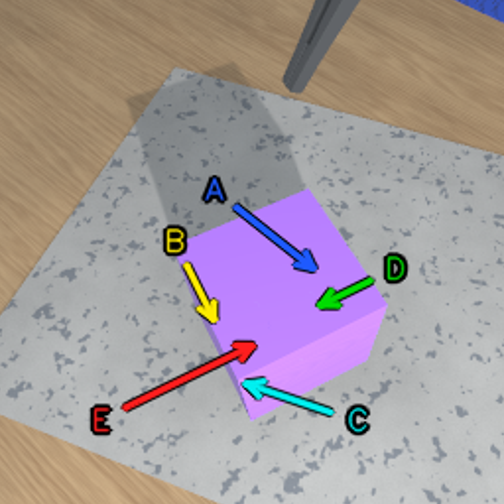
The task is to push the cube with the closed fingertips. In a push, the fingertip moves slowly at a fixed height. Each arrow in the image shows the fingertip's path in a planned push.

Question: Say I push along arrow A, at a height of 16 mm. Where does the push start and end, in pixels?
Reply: From [236, 207] to [313, 268]

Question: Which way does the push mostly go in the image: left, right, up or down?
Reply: right

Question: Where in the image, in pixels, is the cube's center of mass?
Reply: [278, 308]

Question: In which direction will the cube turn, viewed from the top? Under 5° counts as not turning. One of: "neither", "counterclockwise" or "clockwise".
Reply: clockwise
